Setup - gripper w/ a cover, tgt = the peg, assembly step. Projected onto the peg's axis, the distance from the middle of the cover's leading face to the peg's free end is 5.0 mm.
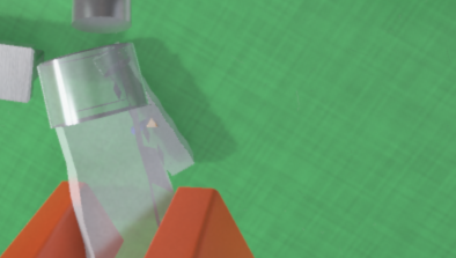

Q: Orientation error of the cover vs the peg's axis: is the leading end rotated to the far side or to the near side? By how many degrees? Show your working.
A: If it were straight, the cover would be seen about 77° from end-on
It's seen about 85° from end-on
Its rear end leans 85 - 77 = 8° to the far side, so its leading end points to the near side
Final answer: 8 deg to the near side
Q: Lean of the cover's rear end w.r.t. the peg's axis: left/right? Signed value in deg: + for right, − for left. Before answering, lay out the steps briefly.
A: Leading end at (85, 54)
30 mm back along its center line: (124, 217)
If it were straight, that would be at (80, 227)
The difference has a component of 44.0 px right
At about 5.75 px/mm, that's 44.0 / 5.75 = 7.7 mm
Its rear end leans asin(7.7 / 30) = 15° that way, so its leading end points left
Final answer: 15
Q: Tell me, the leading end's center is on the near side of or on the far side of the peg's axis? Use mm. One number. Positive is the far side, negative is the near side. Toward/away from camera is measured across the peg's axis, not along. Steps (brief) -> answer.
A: Leading end at (85, 54), peg at (101, 25)
Gap along the axis ≈ 5.0 mm
Pushed straight on, it lands at (86, 28)
Its miss has a component of 3.8 px to the far side
Scale that way ≈ 1.46 px/mm
Offset = 3.8 / 1.46 = 2.6 mm
Final answer: 2.6
